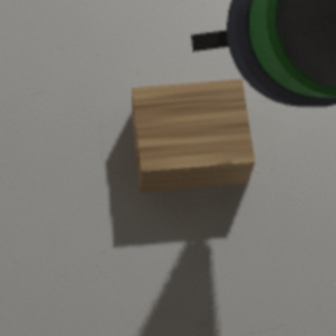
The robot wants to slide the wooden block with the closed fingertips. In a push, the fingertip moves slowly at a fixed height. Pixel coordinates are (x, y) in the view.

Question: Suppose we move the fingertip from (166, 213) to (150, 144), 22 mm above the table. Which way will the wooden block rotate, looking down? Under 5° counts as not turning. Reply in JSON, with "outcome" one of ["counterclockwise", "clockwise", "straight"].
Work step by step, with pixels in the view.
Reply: In the view, it goes mostly up.
The center of mass is at (190, 136). Projected to the push's height, it's at (191, 132).
The push's line passes left of the center of mass.
Pushing up, left of the center of mass, turns it clockwise.
Answer: {"outcome": "clockwise"}
